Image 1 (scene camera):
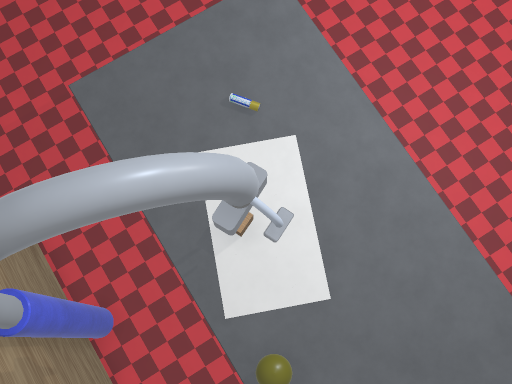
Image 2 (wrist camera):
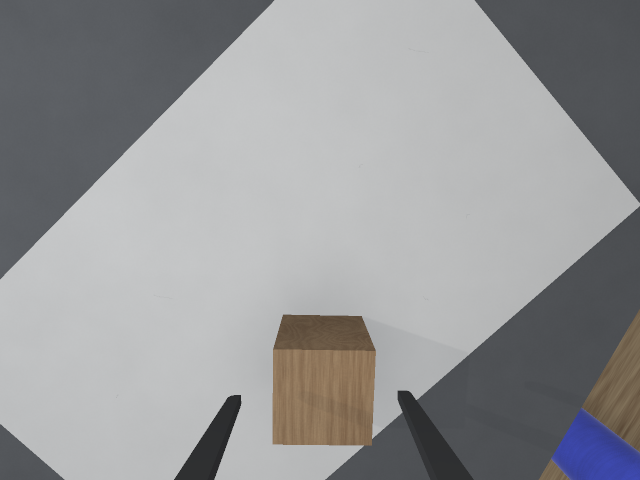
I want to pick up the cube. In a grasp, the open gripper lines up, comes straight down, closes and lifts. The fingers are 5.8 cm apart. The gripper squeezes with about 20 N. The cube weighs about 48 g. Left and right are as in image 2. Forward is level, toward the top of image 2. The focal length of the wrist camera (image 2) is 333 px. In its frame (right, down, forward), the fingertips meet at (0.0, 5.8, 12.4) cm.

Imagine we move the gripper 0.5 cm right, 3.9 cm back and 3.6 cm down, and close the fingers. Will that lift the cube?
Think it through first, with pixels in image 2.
Open fingertips: (268, 430) and (387, 427)
Their height above the table: 2.5 cm
Way in: clear.
Between the pads: nothing. They close 0.3 cm to the side of it.
Answer: No.

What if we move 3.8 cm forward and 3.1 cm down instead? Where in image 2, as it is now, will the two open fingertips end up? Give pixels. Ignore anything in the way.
(254, 278) and (382, 275)

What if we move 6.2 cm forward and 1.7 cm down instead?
(246, 227) and (391, 224)

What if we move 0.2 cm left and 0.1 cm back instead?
(235, 402) and (392, 398)
